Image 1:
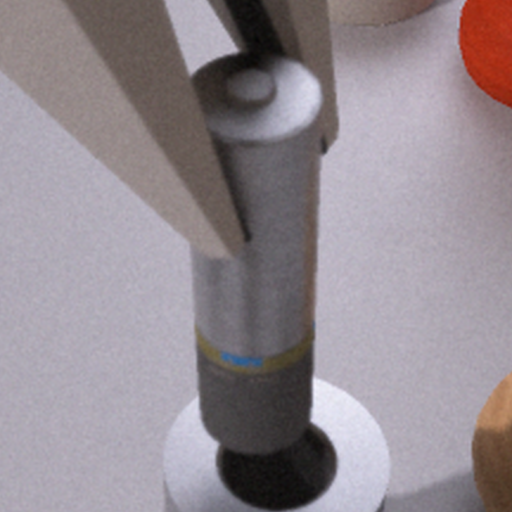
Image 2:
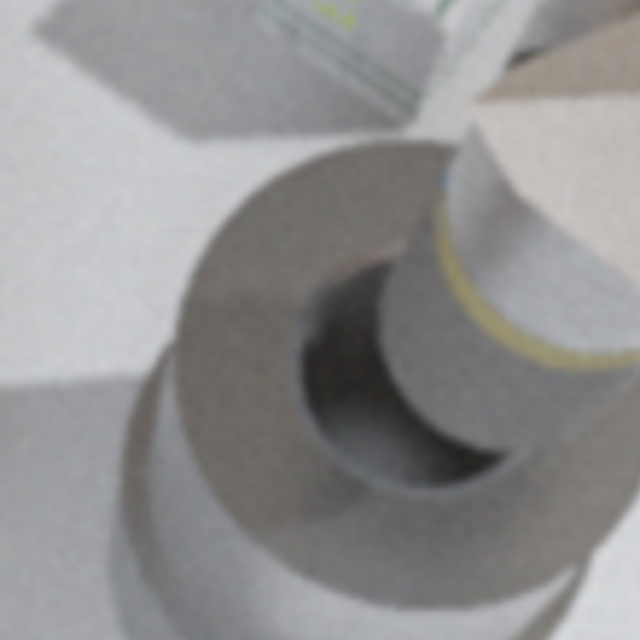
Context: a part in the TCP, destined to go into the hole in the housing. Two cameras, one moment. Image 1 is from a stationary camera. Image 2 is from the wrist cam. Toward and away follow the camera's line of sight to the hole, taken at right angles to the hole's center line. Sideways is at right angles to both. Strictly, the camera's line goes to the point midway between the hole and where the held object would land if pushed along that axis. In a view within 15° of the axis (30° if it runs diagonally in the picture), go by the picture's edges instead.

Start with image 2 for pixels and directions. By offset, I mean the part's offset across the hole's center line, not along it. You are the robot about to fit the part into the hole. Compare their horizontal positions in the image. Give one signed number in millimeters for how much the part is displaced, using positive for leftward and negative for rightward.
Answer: -3.1 mm
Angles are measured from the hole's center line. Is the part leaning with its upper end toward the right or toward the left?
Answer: Its upper end is leaning toward the right.
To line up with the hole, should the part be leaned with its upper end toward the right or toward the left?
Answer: Its upper end should be leaned toward the left.
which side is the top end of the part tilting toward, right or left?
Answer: right
